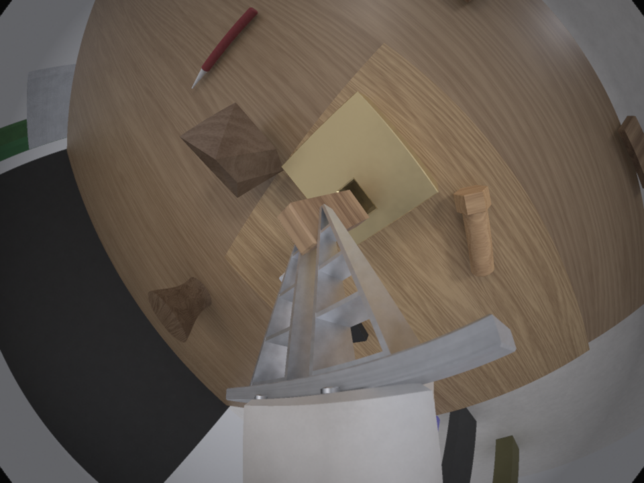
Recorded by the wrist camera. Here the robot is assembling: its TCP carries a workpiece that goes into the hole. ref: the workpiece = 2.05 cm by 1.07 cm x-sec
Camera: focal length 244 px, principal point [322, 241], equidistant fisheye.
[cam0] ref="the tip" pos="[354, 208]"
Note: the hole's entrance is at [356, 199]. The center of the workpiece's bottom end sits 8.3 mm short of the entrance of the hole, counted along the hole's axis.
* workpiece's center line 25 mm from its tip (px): [333, 215]

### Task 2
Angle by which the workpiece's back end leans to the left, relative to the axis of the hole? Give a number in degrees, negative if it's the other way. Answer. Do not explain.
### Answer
8.4

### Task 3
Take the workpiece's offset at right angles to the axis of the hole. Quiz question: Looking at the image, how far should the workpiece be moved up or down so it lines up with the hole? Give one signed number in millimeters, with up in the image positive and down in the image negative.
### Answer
+3.1 mm

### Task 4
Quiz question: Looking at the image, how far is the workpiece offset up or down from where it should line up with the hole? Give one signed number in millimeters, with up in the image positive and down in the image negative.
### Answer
-3.1 mm
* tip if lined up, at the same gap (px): [353, 203]
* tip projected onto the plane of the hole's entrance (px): [357, 204]

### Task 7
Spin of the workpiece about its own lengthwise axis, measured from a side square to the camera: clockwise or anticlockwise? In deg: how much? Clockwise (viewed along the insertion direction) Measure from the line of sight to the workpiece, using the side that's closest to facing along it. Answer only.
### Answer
17.1 deg anticlockwise

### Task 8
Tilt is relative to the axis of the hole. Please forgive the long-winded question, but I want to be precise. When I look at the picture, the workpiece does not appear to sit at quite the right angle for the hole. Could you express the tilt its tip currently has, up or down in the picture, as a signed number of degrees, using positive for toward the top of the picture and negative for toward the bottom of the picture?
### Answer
-6.2°

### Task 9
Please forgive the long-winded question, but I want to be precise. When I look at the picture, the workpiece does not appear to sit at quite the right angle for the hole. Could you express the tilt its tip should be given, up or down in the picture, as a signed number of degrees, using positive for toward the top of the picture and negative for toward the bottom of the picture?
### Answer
+6.2°
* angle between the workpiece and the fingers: 44.7 deg
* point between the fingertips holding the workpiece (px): [316, 216]
